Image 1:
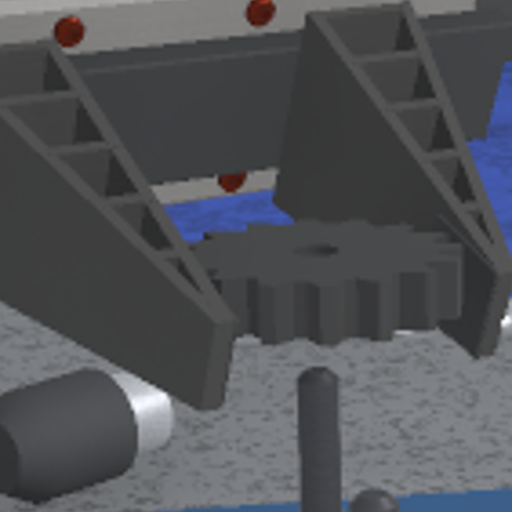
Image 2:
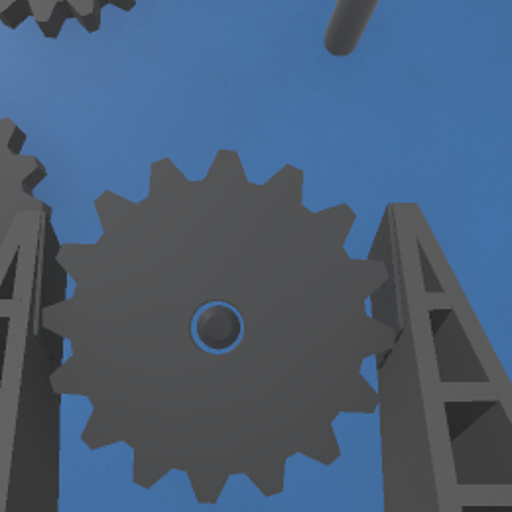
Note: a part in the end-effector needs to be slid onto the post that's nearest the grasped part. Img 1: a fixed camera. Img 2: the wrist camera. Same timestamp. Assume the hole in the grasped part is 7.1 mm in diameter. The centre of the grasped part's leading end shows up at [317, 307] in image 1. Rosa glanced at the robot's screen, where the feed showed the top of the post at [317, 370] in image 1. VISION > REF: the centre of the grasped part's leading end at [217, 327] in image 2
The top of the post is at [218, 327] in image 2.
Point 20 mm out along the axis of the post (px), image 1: [314, 238]
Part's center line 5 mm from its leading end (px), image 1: [316, 274]
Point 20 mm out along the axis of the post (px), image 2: [218, 329]
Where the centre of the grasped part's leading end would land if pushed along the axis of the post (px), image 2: [217, 327]
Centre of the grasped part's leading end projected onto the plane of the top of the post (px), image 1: [318, 370]
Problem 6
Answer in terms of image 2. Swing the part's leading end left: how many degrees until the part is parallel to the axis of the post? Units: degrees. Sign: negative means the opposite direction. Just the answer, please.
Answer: 0
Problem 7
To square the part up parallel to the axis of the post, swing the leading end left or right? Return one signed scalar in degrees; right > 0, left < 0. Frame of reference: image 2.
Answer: 0
